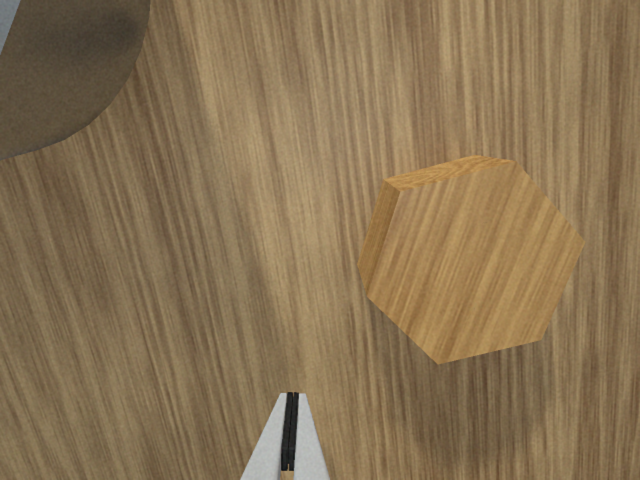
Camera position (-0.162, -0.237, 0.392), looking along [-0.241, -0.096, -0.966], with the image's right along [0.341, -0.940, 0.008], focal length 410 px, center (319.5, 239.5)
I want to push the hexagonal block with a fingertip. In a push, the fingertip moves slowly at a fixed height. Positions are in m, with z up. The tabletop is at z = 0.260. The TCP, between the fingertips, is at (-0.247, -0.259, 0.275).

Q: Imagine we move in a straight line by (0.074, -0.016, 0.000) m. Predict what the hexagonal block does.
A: It slides, and turns clockwise by about 40° (seen from above).
